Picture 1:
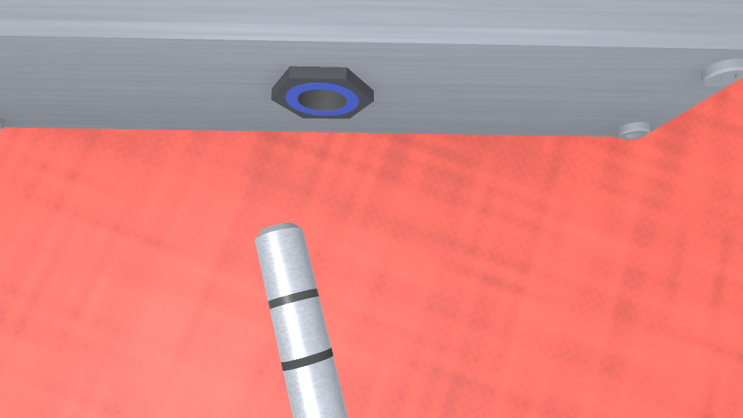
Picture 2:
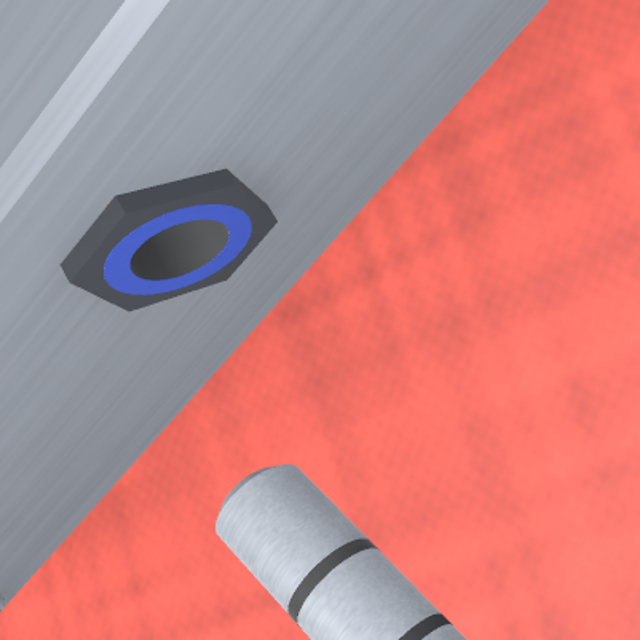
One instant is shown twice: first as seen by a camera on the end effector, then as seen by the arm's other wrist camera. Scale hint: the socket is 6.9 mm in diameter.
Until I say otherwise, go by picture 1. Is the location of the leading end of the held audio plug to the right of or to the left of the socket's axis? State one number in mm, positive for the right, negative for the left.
-5.2
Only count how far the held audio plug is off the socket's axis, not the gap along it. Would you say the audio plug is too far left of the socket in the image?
Yes
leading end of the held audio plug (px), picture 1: (277, 227)
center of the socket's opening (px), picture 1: (322, 100)
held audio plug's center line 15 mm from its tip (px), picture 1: (303, 342)
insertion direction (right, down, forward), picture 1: [0.01, -0.98, 0.21]
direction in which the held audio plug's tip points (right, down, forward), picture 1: [-0.26, -0.95, 0.20]
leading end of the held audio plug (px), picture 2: (251, 492)
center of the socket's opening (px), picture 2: (181, 250)
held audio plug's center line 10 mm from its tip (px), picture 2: (341, 588)
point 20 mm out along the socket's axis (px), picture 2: (308, 468)
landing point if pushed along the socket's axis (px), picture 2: (142, 295)
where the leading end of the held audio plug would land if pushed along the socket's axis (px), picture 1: (284, 99)
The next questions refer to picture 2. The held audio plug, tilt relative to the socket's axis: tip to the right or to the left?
left
